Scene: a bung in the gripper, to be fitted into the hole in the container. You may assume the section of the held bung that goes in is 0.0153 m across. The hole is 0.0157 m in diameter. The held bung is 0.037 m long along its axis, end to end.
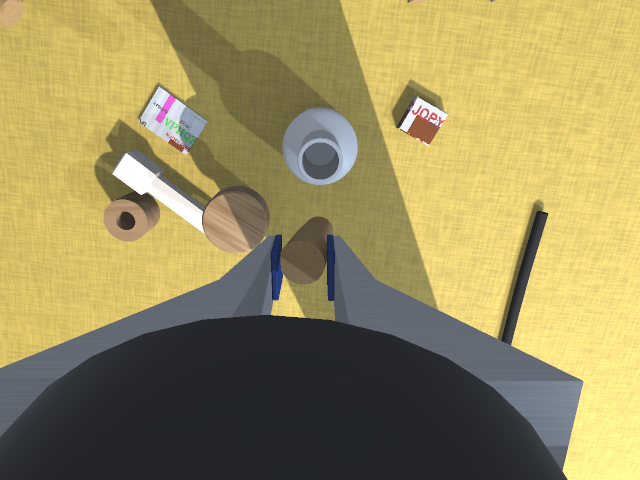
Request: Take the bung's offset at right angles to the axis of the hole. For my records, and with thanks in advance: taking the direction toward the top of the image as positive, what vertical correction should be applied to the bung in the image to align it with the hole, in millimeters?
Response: +28.5 mm

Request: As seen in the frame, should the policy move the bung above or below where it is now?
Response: Above

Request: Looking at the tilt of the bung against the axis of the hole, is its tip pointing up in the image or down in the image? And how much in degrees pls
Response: 0°

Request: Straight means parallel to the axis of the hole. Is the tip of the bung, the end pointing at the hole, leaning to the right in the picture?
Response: Yes

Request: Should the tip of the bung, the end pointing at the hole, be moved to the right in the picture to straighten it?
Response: No

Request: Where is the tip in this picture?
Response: [318, 230]

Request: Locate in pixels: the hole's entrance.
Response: [320, 161]

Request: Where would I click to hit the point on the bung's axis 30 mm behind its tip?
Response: [305, 255]

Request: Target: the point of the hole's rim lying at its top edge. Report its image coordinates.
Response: [320, 142]

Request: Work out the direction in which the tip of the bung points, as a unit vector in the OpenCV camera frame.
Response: [0.17, -0.31, 0.94]

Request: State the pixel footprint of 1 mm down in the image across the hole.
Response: 2.4

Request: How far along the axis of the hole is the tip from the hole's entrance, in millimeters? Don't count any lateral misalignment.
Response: Can't tell exactly when looking along the axis: probably 0 to 9 mm. A side view would settle it.

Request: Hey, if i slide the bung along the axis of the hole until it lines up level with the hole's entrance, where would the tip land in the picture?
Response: [318, 226]
